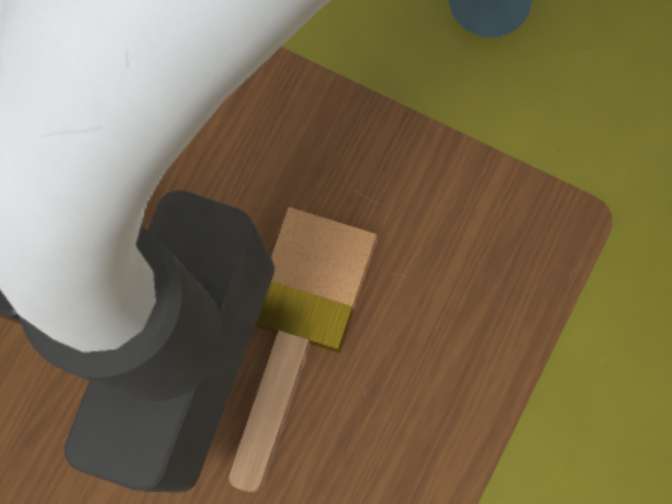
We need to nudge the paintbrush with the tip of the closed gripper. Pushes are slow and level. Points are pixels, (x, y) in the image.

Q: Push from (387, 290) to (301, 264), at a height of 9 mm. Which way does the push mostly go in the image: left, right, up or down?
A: left

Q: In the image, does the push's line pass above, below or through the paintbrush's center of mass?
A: Above it

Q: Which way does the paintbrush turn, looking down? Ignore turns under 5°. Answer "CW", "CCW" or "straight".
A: CCW
